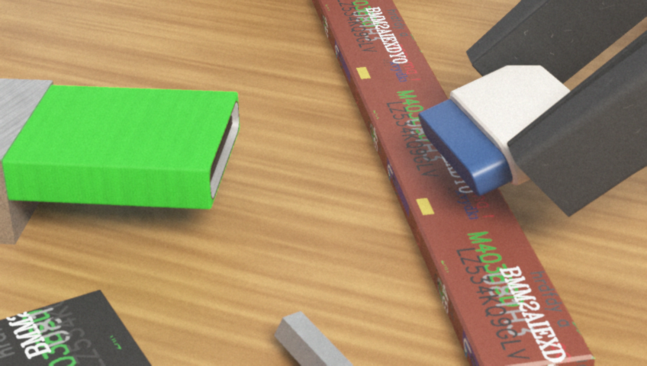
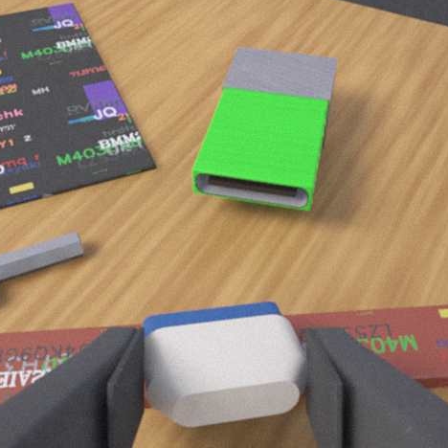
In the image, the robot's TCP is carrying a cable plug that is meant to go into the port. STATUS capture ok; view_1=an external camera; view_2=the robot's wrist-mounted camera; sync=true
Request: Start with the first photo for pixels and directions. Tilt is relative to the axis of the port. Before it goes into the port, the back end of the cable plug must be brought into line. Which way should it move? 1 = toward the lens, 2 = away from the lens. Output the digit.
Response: 1
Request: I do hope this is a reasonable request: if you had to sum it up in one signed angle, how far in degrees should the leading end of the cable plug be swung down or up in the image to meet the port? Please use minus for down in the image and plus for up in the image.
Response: +27°
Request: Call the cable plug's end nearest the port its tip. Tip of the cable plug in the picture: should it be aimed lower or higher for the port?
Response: higher
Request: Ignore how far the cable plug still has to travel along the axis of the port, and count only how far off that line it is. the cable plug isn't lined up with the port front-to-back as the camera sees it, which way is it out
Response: forward, toward the camera
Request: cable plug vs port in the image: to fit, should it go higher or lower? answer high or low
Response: low
